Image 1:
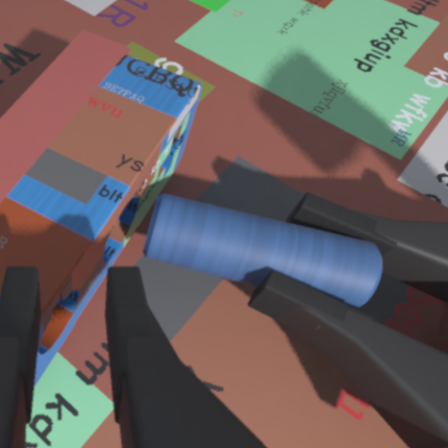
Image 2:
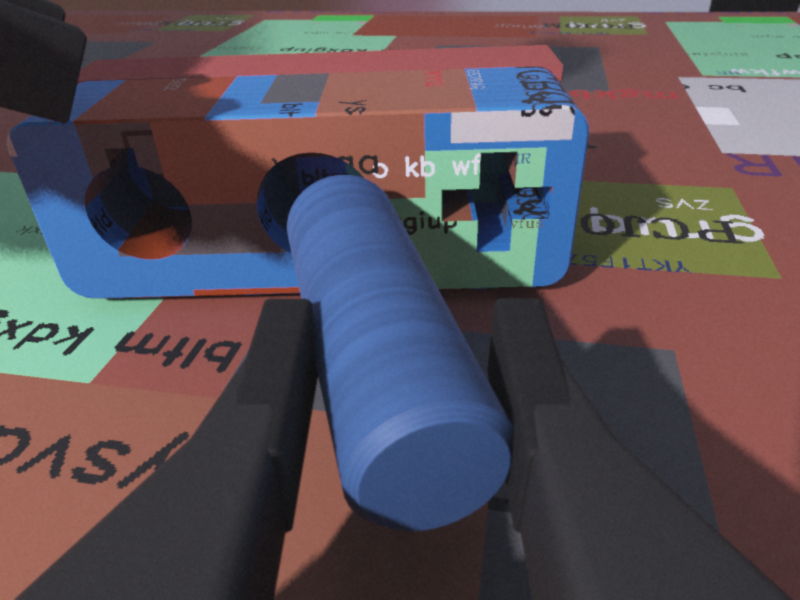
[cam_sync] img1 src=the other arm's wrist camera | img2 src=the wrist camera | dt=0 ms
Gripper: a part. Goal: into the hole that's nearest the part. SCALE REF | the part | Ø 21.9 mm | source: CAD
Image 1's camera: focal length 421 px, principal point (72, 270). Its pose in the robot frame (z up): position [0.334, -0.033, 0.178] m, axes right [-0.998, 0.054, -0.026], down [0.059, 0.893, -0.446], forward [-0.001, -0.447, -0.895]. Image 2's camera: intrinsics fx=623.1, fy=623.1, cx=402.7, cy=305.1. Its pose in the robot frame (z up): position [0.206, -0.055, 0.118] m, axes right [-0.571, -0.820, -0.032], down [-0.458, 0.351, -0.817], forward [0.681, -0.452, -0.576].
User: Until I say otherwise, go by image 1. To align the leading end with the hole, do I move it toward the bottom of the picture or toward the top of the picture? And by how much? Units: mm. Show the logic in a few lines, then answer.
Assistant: Leading end at (149, 224), hole at (121, 228)
Gap along the axis ≈ 7.4 mm
Pushed straight in, it lands at (130, 215)
Its miss has a component of 15.9 px toward the top of the picture
Scale that way ≈ 3.01 px/mm
Offset = 15.9 / 3.01 = 5.3 mm
So: down, 5.3 mm

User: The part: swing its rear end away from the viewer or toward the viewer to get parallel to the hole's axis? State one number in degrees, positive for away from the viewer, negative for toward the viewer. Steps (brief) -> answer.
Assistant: If it were straight, the part would be seen about 82° from end-on
It's seen about 90° from end-on
Its rear end leans 90 - 82 = 8° away from the viewer, so its leading end points toward the viewer
So: -8

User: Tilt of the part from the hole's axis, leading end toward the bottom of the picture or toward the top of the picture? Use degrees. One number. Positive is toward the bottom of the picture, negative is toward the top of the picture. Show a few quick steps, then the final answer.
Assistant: Leading end at (149, 224)
50 mm back along its center line: (304, 263)
If it were straight, that would be at (297, 296)
The difference has a component of 34.2 px toward the top of the picture
At about 3.3 px/mm, that's 34.2 / 3.3 = 10.4 mm
Its rear end leans asin(10.4 / 50) = 12° that way, so its leading end points toward the bottom of the picture
So: 12

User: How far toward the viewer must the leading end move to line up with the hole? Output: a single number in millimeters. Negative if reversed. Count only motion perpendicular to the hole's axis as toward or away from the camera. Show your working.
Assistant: Image 1: leading end at (149, 224), hole at (121, 228)
Image 2: leading end at (340, 222), hole at (316, 209)
Let g be the gap along the axis, d the offset away from image 1's camera, and s the offset downward in image 1
s ≈ -5.3 mm
In image 1 it looks 7.8 mm out along the axis: 0.98 g + 0.2 d = 7.8
In image 2 it looks 5.3 mm across the axis (right is positive): 0.77 d - 0.63 s = 5.3
Solving: g = 7.4 mm, d = 2.5 mm
So: 2.5
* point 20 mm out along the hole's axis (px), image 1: (176, 255)
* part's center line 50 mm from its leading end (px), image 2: (400, 383)
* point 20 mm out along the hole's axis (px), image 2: (304, 257)
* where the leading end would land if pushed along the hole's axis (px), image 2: (343, 206)
